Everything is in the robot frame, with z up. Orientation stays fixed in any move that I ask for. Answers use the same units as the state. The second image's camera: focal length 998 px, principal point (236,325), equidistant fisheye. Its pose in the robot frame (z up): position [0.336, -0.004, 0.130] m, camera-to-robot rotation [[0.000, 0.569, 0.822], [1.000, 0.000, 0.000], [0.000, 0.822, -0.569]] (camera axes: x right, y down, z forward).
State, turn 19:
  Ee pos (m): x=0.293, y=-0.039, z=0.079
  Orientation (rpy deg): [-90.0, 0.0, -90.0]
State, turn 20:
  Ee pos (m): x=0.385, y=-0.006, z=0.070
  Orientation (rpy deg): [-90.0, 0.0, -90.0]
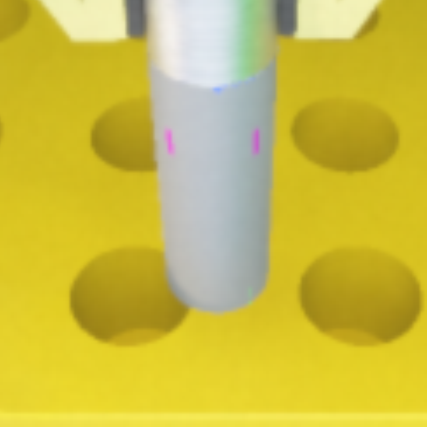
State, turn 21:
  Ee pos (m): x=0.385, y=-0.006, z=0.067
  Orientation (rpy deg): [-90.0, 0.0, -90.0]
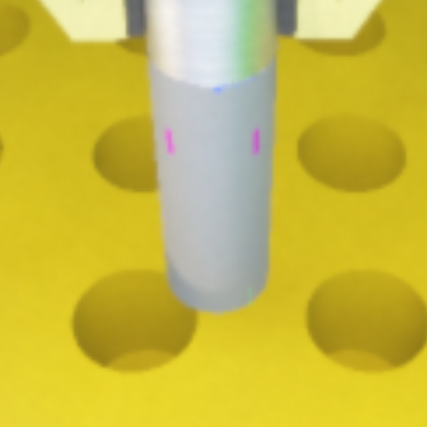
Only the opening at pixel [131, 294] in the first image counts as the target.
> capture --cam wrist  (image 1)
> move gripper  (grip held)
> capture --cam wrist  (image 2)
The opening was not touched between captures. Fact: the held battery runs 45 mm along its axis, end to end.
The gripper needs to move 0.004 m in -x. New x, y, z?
x=0.381, y=-0.006, z=0.067

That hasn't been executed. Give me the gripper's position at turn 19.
x=0.293, y=-0.039, z=0.079

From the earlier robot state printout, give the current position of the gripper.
x=0.385, y=-0.006, z=0.067
